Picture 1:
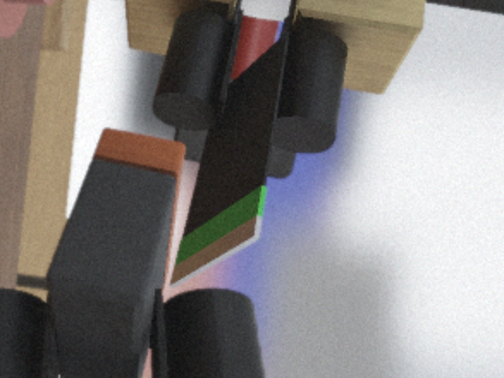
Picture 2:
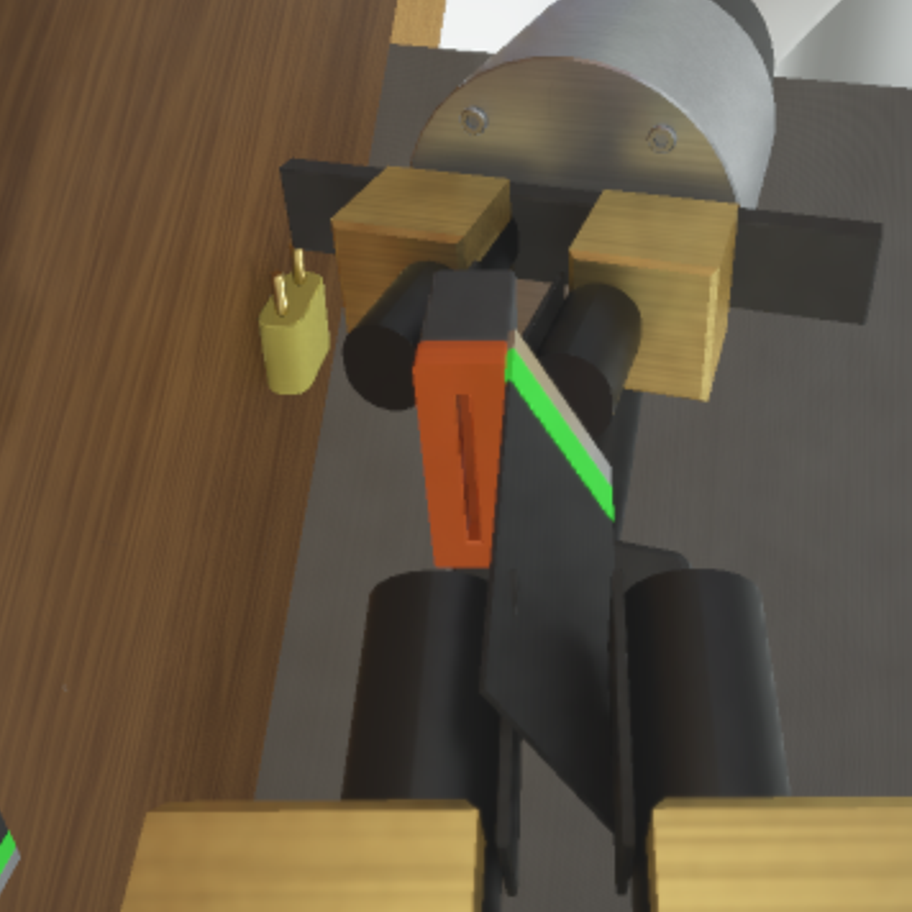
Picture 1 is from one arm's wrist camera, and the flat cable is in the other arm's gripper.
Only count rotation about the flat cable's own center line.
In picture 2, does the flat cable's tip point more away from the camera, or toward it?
away

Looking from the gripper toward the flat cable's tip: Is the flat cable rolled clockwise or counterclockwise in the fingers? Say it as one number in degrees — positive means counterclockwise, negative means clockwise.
29

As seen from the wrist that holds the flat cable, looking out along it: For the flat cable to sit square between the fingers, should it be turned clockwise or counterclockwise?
clockwise
